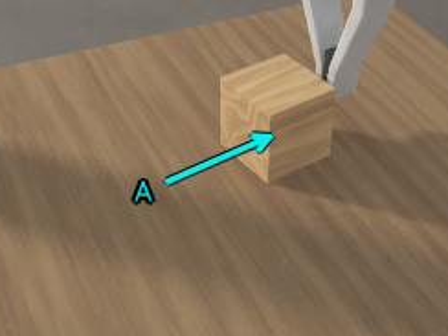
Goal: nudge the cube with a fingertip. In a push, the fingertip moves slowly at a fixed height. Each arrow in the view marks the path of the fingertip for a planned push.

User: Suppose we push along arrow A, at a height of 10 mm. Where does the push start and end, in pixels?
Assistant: From (167, 181) to (269, 136)

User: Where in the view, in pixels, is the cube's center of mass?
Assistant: (276, 116)

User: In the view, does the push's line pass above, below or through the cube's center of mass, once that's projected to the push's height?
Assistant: Through it

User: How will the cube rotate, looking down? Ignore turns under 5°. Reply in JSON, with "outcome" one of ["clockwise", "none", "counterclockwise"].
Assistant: {"outcome": "none"}
